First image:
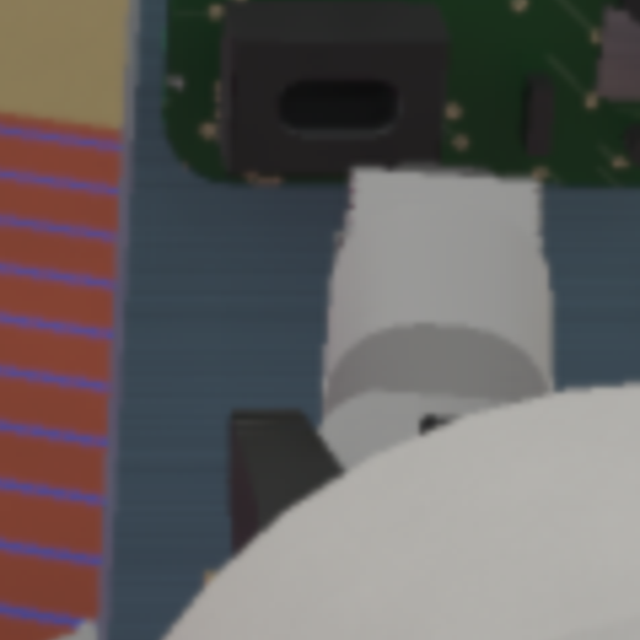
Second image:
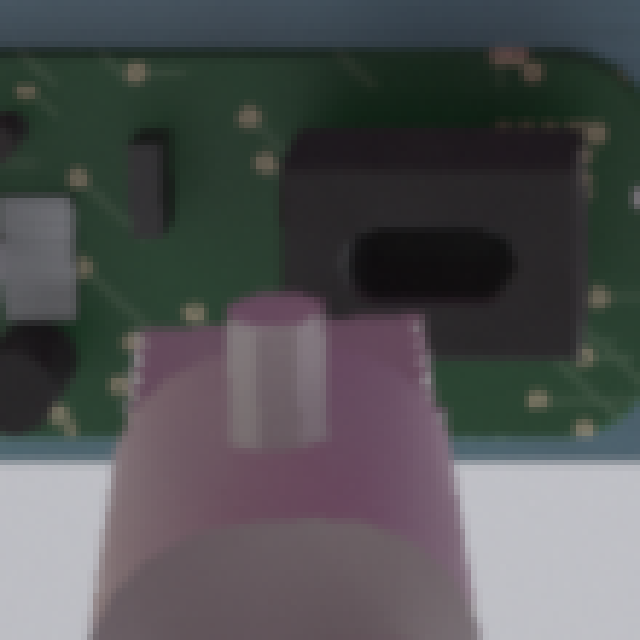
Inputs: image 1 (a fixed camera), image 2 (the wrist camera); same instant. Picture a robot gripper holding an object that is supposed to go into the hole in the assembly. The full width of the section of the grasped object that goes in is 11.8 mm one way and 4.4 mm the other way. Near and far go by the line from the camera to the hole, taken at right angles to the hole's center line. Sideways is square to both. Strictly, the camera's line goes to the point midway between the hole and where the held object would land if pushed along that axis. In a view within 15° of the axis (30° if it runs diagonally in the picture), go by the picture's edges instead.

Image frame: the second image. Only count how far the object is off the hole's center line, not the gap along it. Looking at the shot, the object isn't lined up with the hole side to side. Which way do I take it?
Right
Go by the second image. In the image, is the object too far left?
Yes
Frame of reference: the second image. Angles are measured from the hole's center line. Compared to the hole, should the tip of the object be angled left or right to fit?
Right.
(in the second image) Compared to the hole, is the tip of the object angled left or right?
Left.
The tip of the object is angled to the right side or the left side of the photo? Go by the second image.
It is angled to the left side.
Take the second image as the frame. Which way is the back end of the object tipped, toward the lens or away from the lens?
Toward the lens
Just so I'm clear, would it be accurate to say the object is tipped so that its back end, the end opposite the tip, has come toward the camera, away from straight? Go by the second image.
Yes
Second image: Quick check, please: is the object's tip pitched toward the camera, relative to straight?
No
